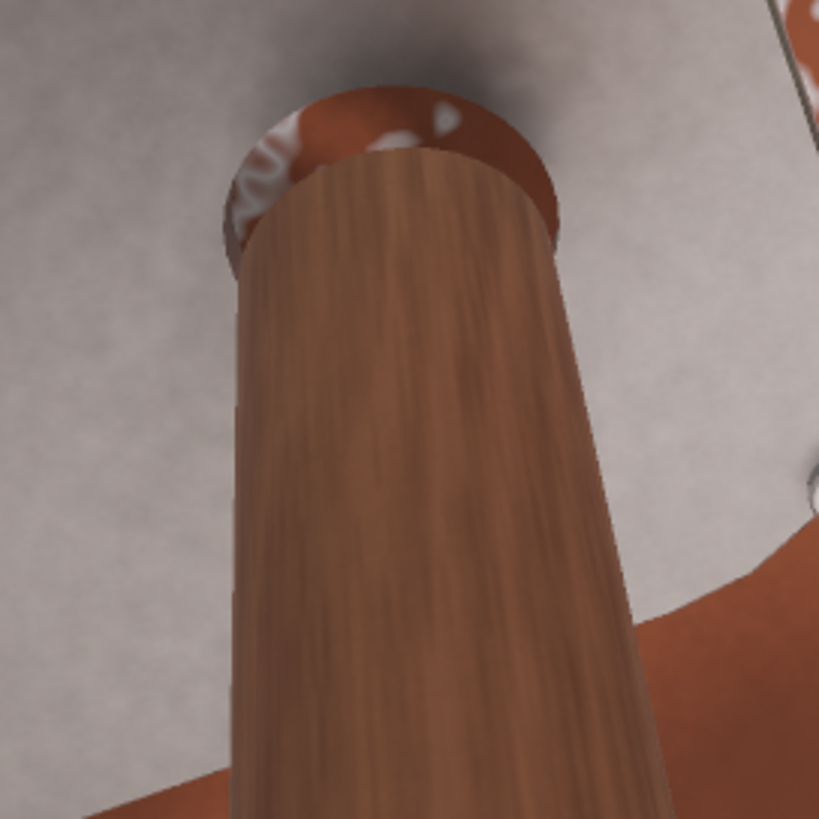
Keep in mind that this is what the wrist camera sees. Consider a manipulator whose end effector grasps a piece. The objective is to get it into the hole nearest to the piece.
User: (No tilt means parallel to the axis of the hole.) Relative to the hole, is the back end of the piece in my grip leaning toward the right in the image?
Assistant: Yes
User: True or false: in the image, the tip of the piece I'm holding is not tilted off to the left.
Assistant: False
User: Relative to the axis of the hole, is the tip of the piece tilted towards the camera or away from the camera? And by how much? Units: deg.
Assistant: 1° towards
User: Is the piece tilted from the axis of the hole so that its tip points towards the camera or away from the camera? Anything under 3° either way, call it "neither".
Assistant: neither
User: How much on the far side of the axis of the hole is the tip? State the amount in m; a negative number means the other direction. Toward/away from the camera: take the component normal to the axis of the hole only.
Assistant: -0.001
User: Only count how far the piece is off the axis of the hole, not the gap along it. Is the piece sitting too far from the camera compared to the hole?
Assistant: No
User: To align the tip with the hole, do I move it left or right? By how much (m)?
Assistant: 0.001 m left
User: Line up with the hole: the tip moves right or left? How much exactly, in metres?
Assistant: 0.001 m left
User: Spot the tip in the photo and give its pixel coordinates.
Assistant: (399, 276)
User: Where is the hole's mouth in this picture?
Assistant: (395, 227)
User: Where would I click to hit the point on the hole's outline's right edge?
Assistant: (556, 248)
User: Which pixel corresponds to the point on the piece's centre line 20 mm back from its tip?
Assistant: (420, 480)
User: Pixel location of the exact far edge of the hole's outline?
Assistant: (367, 362)
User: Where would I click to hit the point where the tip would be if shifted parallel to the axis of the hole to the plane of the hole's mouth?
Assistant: (411, 218)
